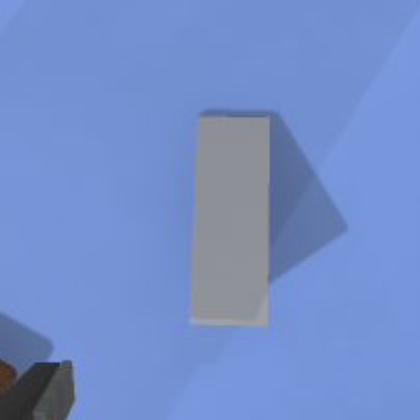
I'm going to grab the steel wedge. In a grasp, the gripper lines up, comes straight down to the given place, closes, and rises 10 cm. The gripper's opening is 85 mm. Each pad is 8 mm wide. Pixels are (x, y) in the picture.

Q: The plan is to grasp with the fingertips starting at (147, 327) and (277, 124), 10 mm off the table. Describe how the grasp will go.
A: It slips out of the fingers as they lift.
